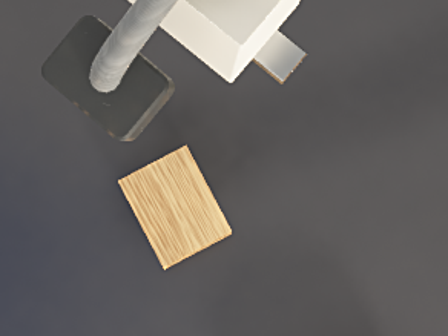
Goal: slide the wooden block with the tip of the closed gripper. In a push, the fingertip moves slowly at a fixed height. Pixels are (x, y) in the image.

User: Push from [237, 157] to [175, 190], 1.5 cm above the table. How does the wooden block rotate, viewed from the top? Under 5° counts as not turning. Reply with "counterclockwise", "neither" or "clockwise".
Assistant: counterclockwise
